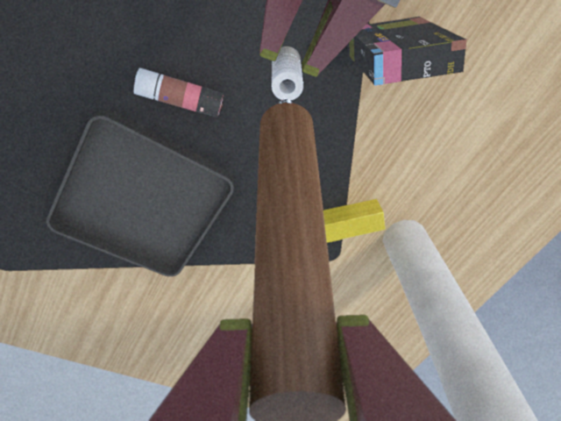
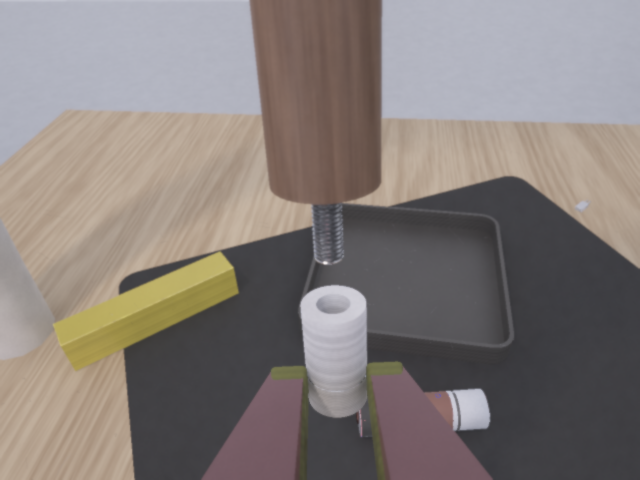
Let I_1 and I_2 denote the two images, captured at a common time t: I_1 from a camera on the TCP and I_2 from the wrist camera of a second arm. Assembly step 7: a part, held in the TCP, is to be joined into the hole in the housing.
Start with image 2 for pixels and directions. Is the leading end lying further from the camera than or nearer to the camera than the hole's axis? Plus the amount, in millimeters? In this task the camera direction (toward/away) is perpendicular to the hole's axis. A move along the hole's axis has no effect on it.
3.5 mm further
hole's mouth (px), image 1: (287, 86)
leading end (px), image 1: (285, 104)
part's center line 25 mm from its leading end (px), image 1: (287, 139)
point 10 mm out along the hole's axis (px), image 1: (288, 98)
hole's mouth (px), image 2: (333, 303)
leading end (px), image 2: (329, 257)
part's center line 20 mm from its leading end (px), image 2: (324, 162)
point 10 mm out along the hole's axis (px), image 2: (331, 261)
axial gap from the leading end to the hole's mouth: 8.8 mm
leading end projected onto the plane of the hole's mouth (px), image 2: (331, 294)
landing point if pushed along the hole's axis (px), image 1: (285, 93)
